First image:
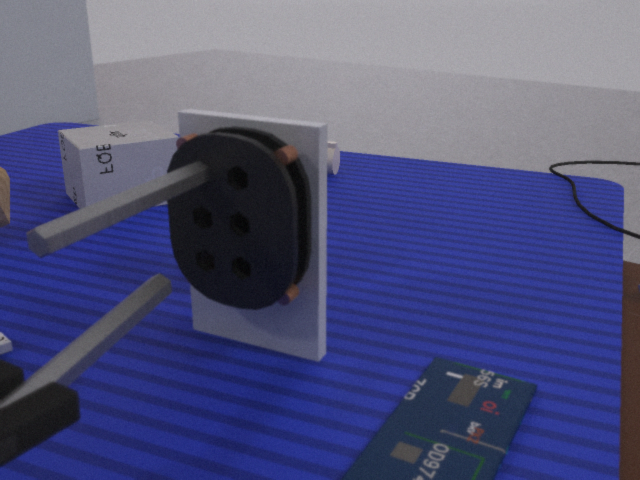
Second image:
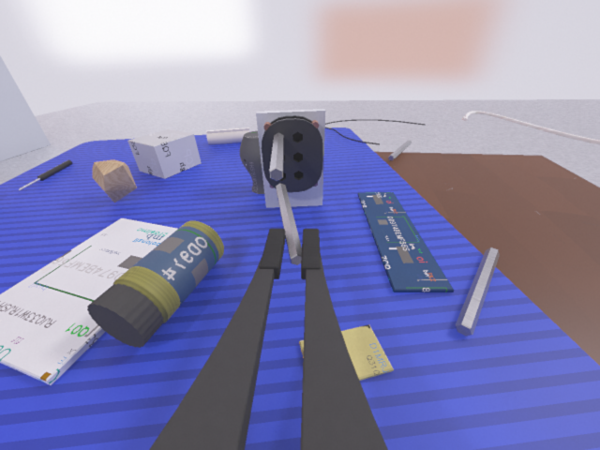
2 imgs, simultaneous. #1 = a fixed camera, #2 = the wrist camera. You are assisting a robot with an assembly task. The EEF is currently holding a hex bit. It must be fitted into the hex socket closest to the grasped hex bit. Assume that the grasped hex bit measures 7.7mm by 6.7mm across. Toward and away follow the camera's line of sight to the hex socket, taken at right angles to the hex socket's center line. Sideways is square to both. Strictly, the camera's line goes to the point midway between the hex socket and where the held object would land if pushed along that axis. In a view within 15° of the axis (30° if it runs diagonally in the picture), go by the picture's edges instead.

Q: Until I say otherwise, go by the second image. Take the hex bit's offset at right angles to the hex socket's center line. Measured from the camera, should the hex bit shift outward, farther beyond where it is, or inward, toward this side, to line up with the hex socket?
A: Outward

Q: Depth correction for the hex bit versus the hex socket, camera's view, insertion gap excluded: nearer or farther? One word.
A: farther

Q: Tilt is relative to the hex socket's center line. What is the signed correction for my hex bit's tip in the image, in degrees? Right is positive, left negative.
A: 7°

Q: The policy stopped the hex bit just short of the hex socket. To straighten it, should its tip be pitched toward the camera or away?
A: Its tip should be pitched away from the camera.

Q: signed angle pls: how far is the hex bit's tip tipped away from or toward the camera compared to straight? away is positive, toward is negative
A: -2°

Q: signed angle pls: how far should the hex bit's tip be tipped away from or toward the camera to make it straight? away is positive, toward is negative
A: +2°
